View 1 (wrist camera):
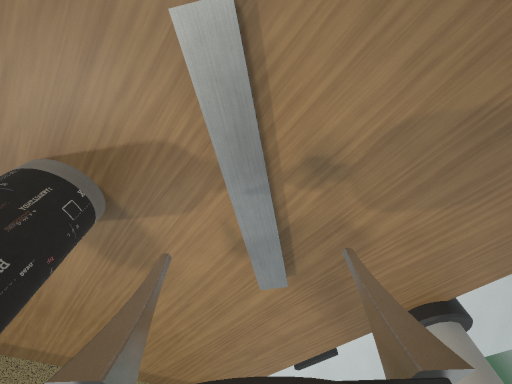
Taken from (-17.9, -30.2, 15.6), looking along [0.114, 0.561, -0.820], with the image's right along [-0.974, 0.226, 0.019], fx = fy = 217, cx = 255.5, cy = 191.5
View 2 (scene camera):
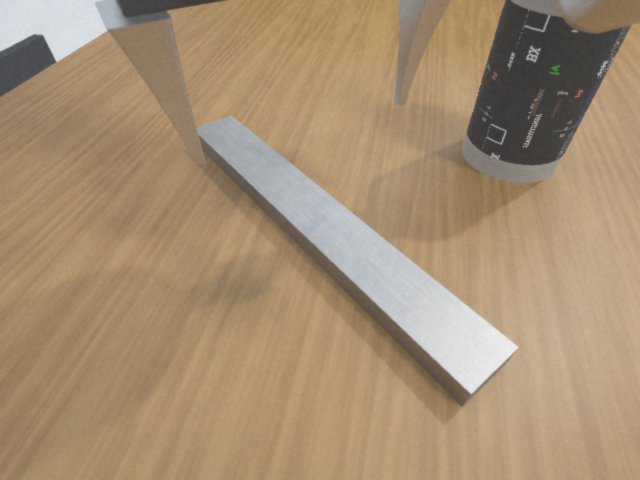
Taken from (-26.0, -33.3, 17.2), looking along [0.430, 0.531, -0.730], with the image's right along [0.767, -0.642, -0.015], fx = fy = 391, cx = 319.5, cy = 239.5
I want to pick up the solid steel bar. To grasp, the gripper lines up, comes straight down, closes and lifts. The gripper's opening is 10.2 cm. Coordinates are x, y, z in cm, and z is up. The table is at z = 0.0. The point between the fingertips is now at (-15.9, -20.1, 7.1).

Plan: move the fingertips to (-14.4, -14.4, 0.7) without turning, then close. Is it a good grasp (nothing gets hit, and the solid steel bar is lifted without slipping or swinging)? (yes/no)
no

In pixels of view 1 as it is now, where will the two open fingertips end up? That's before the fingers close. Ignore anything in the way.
(202, 241) and (305, 238)
